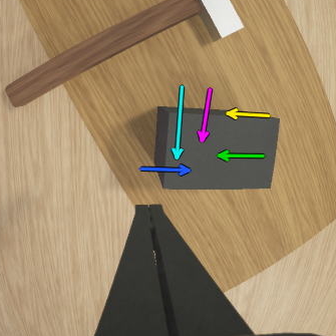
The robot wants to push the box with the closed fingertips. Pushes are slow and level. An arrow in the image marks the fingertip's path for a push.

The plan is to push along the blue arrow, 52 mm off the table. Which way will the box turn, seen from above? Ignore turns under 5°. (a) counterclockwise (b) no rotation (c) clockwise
a

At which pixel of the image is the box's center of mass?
(210, 143)

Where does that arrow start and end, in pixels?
From (141, 168) to (188, 170)
